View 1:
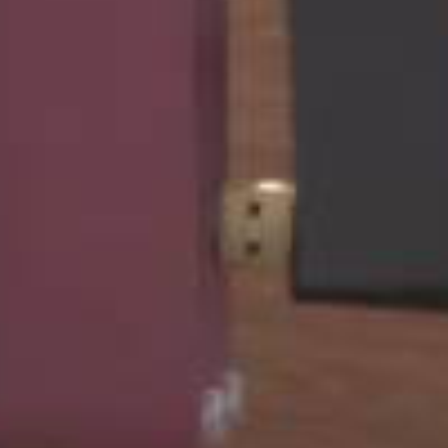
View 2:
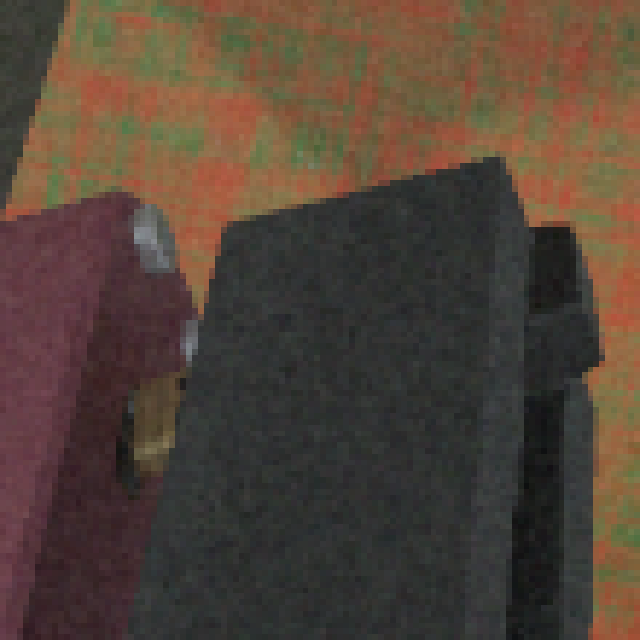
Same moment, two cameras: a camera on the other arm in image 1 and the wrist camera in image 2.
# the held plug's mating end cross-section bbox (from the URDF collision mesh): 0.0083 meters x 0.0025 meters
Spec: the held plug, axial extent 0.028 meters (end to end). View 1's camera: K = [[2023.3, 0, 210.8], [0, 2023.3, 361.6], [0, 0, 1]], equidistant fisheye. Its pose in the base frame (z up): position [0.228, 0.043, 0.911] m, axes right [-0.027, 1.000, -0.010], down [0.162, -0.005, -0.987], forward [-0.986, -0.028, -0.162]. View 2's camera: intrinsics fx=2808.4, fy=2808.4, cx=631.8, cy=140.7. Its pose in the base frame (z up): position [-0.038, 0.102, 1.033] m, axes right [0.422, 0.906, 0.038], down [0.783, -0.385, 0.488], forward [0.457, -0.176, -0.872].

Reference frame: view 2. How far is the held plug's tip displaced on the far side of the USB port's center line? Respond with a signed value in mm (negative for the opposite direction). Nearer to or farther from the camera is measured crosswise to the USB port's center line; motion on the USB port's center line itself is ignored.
0.6
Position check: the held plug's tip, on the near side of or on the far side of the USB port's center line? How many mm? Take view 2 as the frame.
0.6 mm to the far side
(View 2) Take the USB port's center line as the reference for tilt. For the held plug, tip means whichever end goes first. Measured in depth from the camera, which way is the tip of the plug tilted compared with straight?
Toward the camera
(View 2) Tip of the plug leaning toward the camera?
Yes
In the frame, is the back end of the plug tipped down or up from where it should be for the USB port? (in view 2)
up
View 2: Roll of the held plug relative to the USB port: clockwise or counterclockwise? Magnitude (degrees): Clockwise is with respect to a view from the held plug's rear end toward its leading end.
0.0 degrees
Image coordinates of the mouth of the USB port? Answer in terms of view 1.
[216, 217]
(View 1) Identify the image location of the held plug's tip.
[220, 225]
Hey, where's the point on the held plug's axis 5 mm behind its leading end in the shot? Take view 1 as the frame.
[273, 228]
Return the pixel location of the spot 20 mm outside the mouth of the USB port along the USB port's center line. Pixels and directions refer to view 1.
[431, 219]
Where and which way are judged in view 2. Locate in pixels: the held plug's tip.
[139, 431]
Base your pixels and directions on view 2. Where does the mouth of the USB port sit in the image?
[133, 443]
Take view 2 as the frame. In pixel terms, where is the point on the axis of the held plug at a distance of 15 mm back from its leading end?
[375, 357]
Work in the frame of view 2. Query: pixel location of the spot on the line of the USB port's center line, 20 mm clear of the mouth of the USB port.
[450, 358]
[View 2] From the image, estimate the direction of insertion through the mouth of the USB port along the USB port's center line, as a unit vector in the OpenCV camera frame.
[-0.96, 0.26, 0.10]
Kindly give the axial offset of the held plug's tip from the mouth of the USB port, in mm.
0.4
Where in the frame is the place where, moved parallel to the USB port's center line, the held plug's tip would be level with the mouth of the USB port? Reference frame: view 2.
[133, 432]
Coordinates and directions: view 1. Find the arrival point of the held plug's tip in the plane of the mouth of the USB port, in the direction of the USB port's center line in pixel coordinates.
[216, 225]
